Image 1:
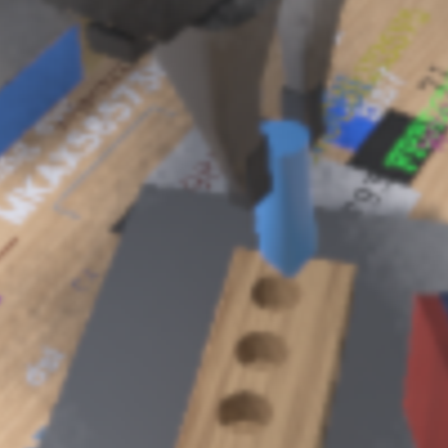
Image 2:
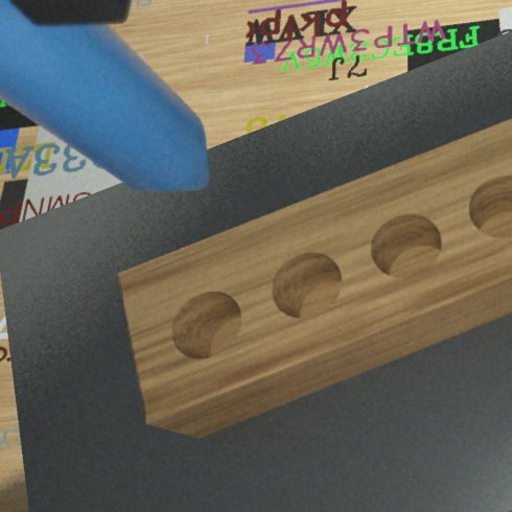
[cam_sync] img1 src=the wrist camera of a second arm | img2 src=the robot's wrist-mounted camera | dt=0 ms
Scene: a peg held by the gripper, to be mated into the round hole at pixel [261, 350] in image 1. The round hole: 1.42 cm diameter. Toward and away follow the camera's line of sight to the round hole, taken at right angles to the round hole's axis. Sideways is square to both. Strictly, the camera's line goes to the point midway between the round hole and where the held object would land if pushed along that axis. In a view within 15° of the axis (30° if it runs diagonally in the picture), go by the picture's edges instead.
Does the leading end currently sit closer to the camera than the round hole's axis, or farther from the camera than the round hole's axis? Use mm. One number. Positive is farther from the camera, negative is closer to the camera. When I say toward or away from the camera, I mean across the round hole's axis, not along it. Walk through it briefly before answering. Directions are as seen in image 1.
Image 1: leading end at [290, 272], round hole at [261, 350]
Image 2: leading end at [196, 178], round hole at [306, 284]
Let g be the gap along the axis, d the offset away from image 1's camera, and s the offset to the right in image 1
s ≈ 7.0 mm
In image 1 it looks 19.4 mm out along the axis: 0.65 g + 0.76 d - 0.01 s = 19.4
In image 2 it looks -0.5 mm across the axis (right is positive): -0.97 d + 0.23 s = -0.5
Solving: g = 27.4 mm, d = 2.2 mm
So: 2.2

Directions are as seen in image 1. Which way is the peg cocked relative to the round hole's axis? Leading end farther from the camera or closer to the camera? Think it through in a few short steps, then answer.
If it were straight, the peg would be seen about 44° from end-on
It's seen about 47° from end-on
Its top leans 47 - 44 = 3° farther from the camera, so its leading end points closer to the camera
So: Closer

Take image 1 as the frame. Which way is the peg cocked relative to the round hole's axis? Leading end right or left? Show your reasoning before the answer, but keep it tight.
Leading end at [290, 272]
30 mm back along its center line: [282, 176]
If it were straight, that would be at [292, 181]
The difference has a component of 10.7 px left
At about 4.34 px/mm, that's 10.7 / 4.34 = 2.5 mm
Its top leans asin(2.5 / 30) = 5° that way, so its leading end points right
So: Right
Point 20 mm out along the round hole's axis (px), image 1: [261, 298]
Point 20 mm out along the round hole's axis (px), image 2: [253, 230]
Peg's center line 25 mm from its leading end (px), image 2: [44, 51]
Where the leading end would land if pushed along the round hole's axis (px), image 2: [282, 263]
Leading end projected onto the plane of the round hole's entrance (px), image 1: [288, 344]

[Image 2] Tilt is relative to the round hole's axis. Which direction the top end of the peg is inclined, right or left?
It is inclined to the left.

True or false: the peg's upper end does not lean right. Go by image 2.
true

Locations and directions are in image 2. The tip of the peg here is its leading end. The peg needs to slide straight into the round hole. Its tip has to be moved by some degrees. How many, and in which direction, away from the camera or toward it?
4 degrees, toward the camera.

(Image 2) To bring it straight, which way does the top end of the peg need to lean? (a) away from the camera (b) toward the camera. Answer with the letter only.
a
